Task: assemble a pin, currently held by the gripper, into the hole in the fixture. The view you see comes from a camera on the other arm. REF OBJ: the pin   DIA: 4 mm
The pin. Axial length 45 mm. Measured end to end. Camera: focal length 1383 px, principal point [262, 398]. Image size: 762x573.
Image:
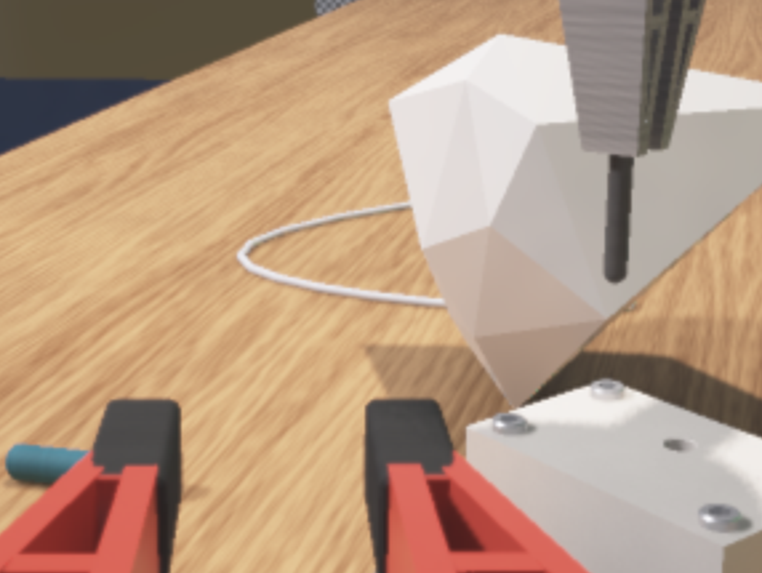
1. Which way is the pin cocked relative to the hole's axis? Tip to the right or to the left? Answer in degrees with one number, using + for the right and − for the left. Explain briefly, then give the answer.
Tip at [614, 283]
20 mm back along its center line: [620, 166]
If it were straight, that would be at [620, 167]
The difference has a component of 0.3 px to the right
At about 6.22 px/mm, that's 0.3 / 6.22 = 0.0 mm
Its tail end leans asin(0.0 / 20) = 0° that way
=> 0

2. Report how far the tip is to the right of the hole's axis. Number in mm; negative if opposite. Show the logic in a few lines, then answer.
Tip at [614, 283], hole at [680, 444]
Gap along the axis ≈ 27.8 mm
Pushed straight in, it lands at [607, 432]
Its miss has a component of 73.7 px to the left
Scale that way ≈ 5.88 px/mm
Offset = 73.7 / 5.88 = 12.5 mm
=> -12.5

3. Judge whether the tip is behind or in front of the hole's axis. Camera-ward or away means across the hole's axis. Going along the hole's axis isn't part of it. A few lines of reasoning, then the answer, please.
Tip at [614, 283], hole at [680, 444]
Gap along the axis ≈ 27.8 mm
Pushed straight in, it lands at [607, 432]
Its miss has a component of 7.9 px away from the viewer
Scale that way ≈ 2.28 px/mm
Offset = 7.9 / 2.28 = 3.5 mm
=> behind
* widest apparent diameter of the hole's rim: 32 px
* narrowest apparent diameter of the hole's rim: 12 px
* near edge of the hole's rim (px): [680, 450]
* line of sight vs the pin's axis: 75°
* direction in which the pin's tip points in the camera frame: [0.04, 0.94, 0.34]
